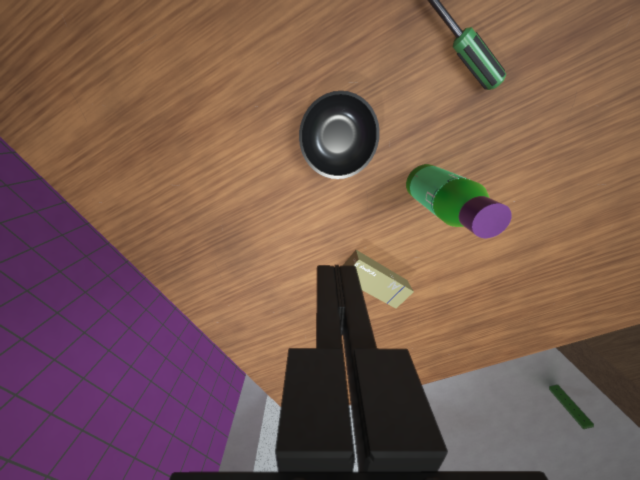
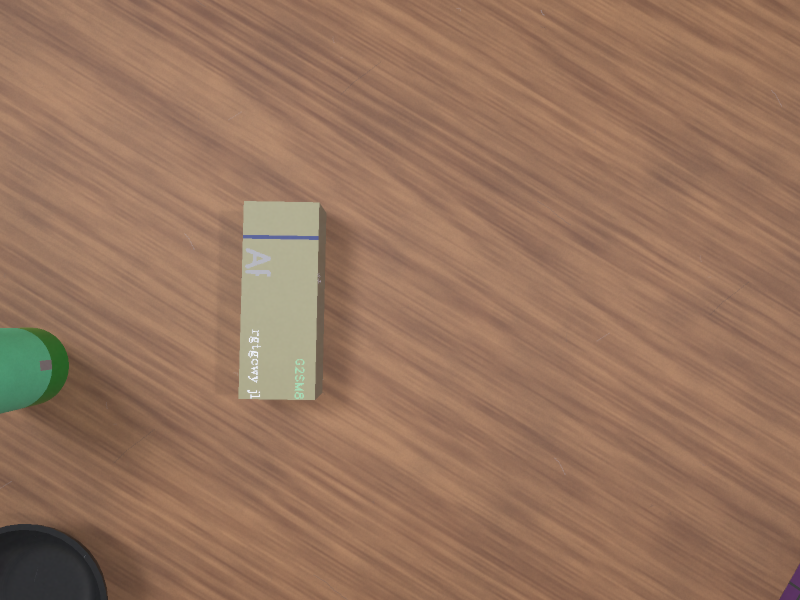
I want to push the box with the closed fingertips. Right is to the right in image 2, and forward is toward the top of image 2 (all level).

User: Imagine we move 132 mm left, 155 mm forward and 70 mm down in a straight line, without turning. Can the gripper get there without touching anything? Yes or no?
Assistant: No
